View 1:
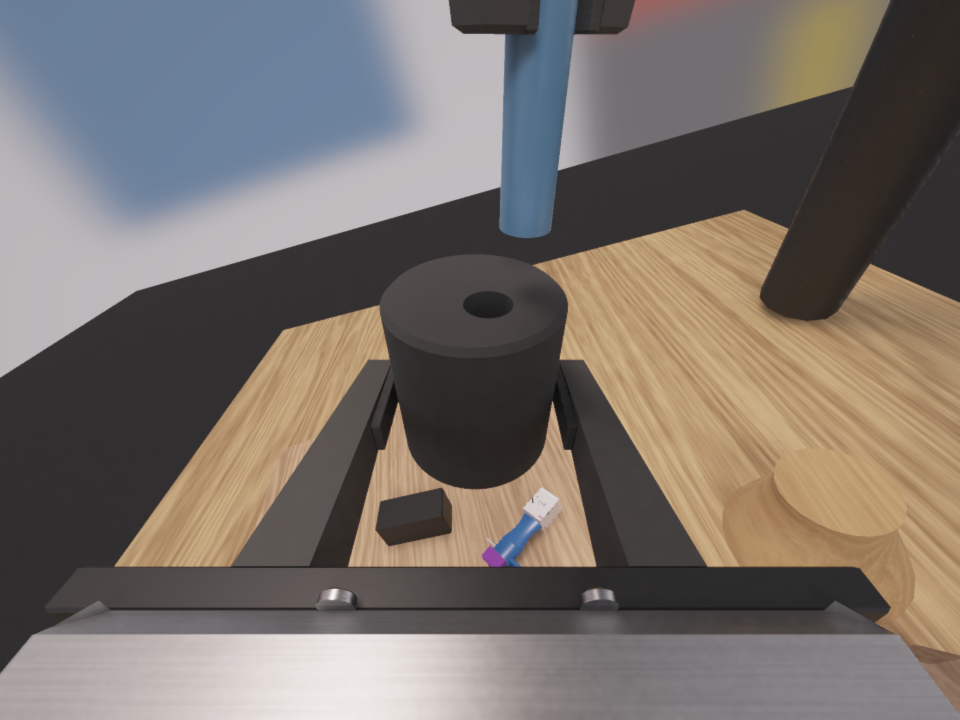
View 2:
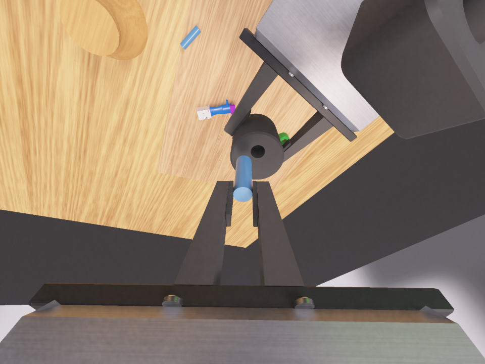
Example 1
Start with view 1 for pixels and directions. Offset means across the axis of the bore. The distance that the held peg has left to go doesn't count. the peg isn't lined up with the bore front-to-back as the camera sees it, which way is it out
back, away from the camera

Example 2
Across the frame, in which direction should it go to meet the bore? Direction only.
left

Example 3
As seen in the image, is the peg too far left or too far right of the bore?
Too far right
